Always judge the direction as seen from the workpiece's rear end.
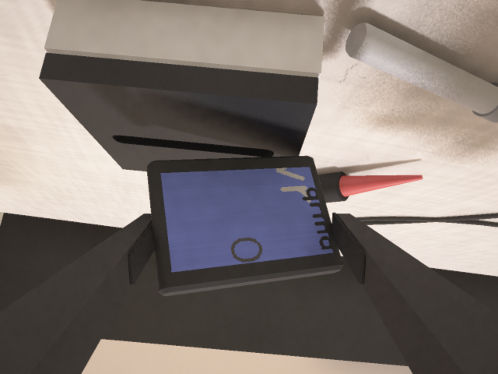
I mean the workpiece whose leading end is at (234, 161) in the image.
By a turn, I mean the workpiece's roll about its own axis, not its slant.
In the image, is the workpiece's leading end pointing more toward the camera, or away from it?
away
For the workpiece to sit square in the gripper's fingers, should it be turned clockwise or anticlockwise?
anticlockwise
